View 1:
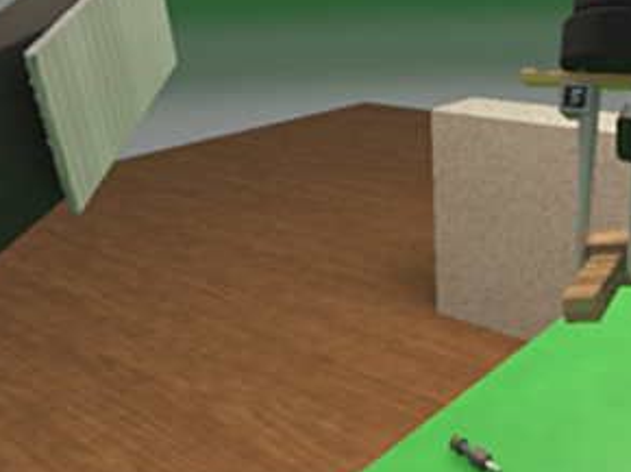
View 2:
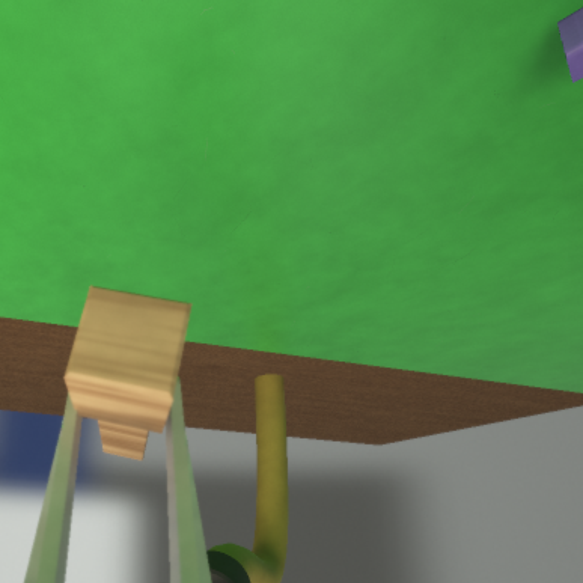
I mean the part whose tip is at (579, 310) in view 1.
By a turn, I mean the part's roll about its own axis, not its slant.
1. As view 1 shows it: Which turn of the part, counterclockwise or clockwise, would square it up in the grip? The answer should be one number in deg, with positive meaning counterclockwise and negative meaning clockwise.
-10.6
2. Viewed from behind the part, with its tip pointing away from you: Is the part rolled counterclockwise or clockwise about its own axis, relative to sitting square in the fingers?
clockwise
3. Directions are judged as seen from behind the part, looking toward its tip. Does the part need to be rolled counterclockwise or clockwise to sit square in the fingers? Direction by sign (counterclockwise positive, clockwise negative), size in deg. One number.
10.6
